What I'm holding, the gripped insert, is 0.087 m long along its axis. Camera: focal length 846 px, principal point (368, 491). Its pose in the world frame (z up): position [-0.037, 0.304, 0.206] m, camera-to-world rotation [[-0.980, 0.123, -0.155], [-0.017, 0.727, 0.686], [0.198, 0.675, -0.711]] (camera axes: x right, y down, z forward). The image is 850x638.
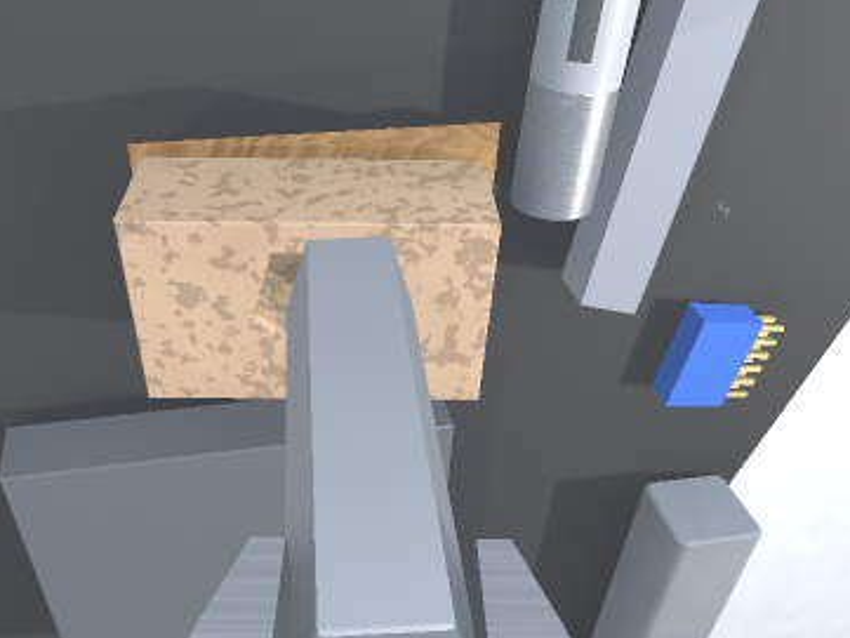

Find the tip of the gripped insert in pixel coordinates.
(349, 287)
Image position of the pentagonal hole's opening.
(307, 300)
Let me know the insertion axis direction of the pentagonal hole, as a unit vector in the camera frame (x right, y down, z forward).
[-0.01, -0.69, 0.73]
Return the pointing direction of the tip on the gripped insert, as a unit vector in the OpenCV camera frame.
[-0.07, -0.70, 0.71]
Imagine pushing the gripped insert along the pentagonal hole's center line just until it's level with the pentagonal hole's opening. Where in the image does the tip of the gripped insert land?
(349, 228)
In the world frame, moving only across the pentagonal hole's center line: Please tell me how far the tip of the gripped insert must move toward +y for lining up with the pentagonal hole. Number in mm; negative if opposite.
17
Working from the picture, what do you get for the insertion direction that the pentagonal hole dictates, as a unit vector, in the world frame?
[-0.19, 0.00, -0.98]
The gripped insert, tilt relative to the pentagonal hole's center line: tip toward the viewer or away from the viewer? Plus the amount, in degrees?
1° toward
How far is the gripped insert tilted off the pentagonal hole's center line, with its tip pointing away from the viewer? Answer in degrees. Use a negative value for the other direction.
-1
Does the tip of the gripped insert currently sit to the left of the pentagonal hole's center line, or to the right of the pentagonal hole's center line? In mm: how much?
8 mm right
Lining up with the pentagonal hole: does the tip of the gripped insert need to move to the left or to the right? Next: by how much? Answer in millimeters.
8 mm left
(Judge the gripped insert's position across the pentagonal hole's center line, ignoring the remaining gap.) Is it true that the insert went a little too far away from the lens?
No
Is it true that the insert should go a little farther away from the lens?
Yes
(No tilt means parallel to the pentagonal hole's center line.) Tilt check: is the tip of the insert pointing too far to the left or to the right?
left
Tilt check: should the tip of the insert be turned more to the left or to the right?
right
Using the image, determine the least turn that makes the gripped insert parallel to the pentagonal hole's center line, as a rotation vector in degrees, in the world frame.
[1, 3, 0]
